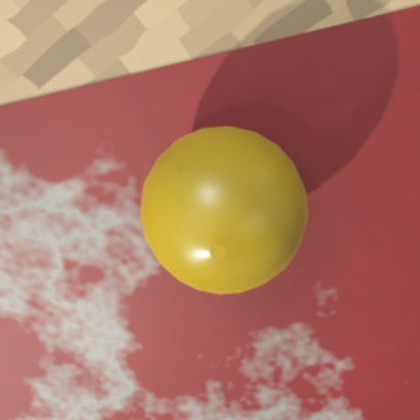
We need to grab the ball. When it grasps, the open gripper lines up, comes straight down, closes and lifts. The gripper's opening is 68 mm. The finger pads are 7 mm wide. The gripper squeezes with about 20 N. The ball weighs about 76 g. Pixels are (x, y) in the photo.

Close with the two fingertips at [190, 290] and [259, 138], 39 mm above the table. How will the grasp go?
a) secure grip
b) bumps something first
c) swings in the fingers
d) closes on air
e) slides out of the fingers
a
